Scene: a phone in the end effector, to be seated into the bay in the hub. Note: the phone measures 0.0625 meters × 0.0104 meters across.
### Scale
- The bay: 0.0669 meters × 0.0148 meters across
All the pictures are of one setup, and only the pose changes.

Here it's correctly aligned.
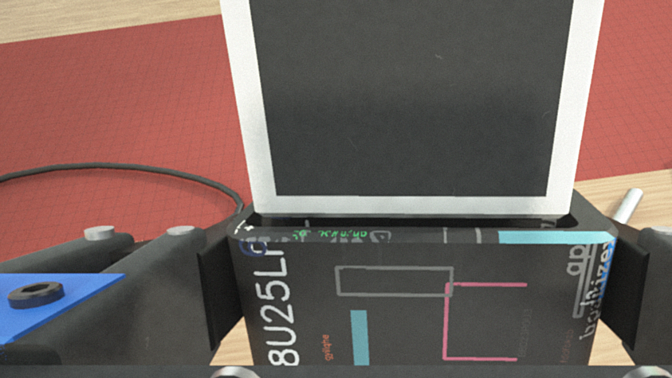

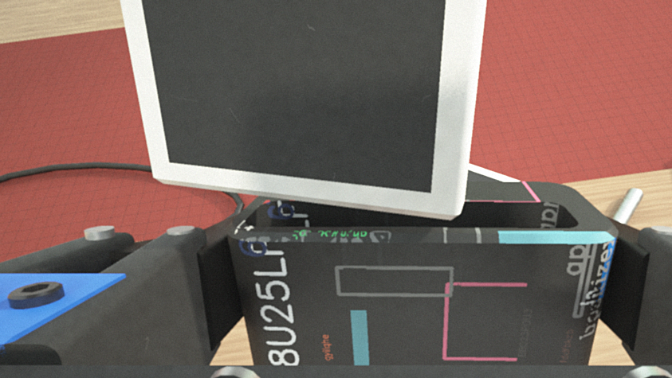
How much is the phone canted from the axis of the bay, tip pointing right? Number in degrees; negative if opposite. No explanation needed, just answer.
-3

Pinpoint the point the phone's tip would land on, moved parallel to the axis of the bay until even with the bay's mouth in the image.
[308, 217]

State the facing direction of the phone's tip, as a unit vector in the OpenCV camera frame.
[-0.05, 0.92, 0.38]

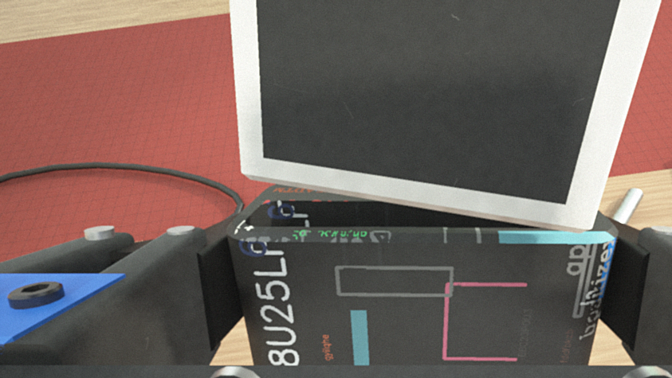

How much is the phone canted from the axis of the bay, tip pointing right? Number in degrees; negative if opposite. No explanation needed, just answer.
-6

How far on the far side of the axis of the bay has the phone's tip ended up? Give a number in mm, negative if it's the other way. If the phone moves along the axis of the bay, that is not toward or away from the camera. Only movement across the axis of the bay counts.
-9

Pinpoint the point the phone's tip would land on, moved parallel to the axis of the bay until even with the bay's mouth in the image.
[409, 230]

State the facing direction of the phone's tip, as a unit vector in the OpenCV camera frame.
[-0.10, 0.91, 0.40]

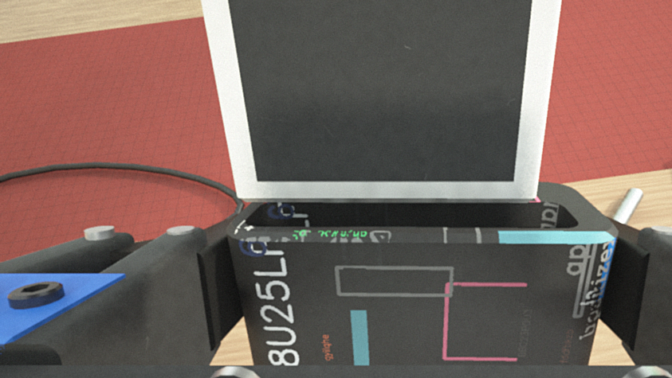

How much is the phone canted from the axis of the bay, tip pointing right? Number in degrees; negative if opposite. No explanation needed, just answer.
0

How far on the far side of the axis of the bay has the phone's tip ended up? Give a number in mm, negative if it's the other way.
5

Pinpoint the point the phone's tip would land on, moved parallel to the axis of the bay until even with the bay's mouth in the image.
[387, 205]

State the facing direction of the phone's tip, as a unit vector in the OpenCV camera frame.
[0.01, 0.91, 0.41]

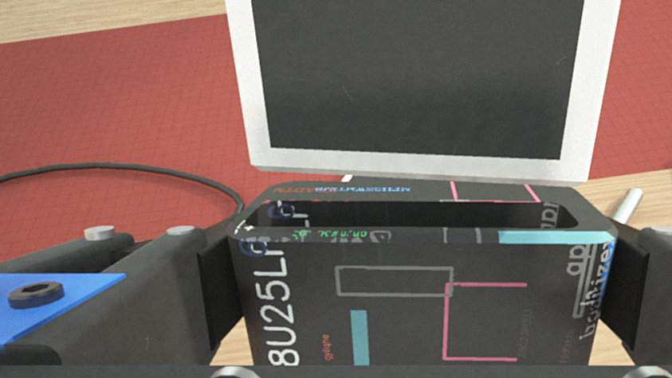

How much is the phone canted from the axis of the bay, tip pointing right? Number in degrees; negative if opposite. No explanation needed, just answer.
0

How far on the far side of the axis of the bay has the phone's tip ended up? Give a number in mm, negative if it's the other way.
-3

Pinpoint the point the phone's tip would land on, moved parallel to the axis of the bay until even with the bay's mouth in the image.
[411, 218]

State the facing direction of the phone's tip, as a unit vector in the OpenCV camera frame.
[0.00, 0.91, 0.41]
